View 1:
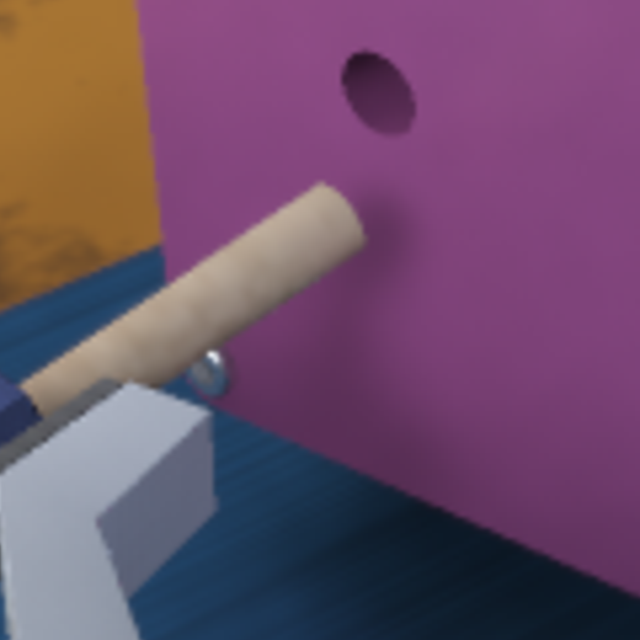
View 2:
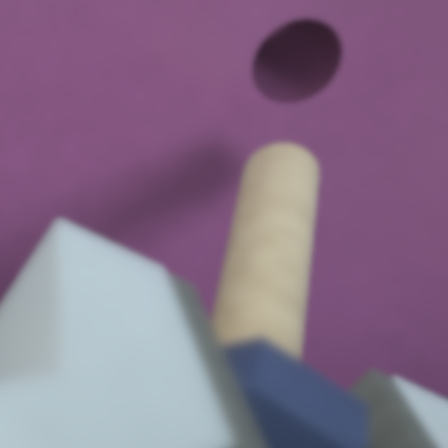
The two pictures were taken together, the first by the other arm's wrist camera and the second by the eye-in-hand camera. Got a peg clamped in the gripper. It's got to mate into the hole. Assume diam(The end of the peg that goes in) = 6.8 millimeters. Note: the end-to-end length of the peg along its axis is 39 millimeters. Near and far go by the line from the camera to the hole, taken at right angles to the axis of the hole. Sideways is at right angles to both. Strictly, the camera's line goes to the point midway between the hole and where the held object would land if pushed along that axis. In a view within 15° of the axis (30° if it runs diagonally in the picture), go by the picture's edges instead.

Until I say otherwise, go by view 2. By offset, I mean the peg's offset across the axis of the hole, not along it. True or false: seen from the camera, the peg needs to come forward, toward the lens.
True
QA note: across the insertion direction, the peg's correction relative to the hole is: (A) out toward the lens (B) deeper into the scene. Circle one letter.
A
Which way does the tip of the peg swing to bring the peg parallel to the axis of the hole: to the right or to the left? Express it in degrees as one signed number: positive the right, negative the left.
-14
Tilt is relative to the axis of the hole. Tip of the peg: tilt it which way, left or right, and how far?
14° to the left
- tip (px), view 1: [339, 218]
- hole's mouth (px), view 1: [378, 94]
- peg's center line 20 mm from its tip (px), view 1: [158, 340]
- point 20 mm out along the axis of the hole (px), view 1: [227, 194]
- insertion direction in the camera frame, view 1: [0.62, -0.43, 0.65]
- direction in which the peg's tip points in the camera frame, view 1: [0.75, -0.51, 0.43]
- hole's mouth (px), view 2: [296, 62]
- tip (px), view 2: [280, 176]
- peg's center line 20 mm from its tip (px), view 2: [260, 300]
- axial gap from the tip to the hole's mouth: 8.8 mm
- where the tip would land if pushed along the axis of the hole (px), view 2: [262, 136]
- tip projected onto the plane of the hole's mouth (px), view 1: [402, 174]
